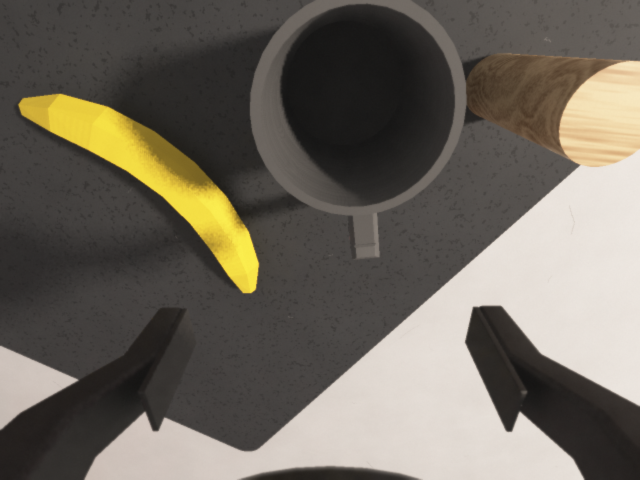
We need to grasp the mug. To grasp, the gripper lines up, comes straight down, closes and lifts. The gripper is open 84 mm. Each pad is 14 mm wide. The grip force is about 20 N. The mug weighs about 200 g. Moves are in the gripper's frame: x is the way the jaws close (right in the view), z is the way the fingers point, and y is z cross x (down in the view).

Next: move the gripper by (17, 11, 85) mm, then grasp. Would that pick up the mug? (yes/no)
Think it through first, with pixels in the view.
Open fingertips: (280, 230) and (441, 228)
Their height above the table: 47 mm
Way in: clear.
The fingers overlap it by 36 mm from their tips.
Width at the pads: 12 mm
Once gripped, the pads press on it head-on.
Weight: about 200 g
Center of mass: (349, 111), 55 mm horizontally from the middle of where it's gripped
The pads can hold that.
Answer: yes

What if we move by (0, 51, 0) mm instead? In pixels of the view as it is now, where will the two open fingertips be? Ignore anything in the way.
(218, 429) and (444, 429)

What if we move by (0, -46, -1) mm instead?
(156, 184) and (502, 179)

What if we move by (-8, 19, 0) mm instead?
(179, 368) and (434, 368)
